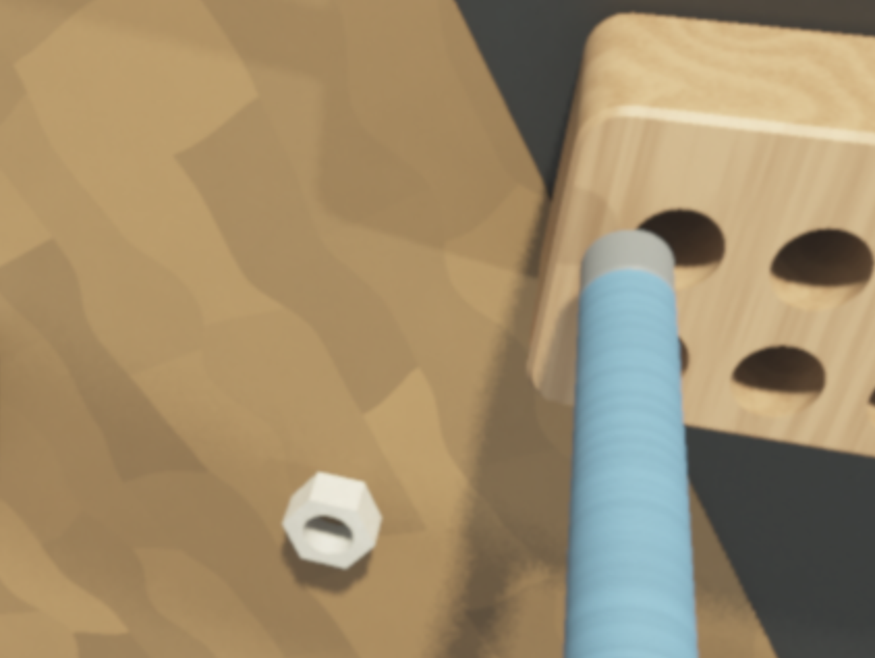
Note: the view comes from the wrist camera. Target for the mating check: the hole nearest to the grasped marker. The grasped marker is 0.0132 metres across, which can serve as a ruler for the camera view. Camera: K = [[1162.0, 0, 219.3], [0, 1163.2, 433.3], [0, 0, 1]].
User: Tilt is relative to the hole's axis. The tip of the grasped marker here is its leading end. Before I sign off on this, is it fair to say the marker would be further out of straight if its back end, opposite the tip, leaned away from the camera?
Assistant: Yes

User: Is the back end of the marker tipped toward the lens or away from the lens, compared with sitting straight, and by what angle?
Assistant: Away from the lens, 3°

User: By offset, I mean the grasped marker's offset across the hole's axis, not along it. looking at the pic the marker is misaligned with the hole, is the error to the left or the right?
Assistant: to the left

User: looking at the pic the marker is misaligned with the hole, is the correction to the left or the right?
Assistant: to the right

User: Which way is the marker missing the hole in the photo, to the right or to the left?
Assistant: It's missing it to the left.
